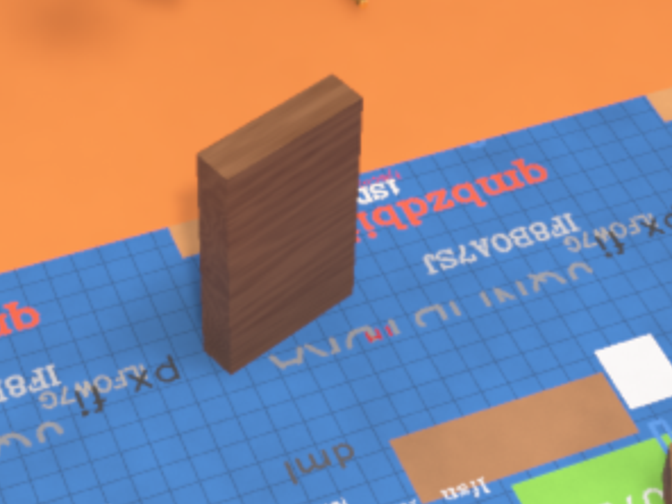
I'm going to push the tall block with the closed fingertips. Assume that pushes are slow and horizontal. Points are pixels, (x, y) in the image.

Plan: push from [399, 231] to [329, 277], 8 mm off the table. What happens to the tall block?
It slides along with almost no turn.
